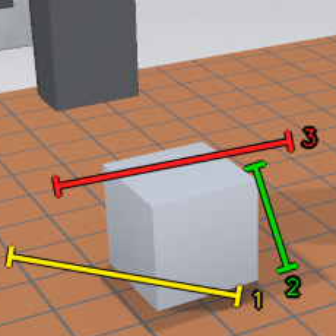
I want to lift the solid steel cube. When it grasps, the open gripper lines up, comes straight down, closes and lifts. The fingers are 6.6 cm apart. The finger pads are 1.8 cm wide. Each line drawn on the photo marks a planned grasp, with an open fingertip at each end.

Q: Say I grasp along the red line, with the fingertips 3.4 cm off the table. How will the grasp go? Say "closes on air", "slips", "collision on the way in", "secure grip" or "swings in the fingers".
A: closes on air
